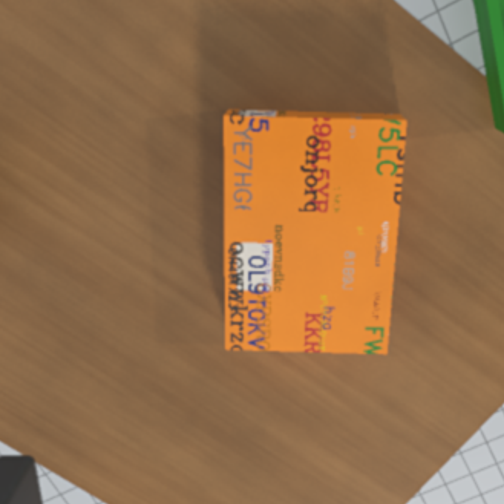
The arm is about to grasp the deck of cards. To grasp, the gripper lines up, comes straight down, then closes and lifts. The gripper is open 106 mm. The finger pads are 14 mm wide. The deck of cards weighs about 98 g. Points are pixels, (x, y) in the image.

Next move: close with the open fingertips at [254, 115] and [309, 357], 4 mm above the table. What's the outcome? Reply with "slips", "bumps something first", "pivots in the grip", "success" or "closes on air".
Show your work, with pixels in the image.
Way in: a finger hits the deck of cards at [233, 122].
Answer: bumps something first
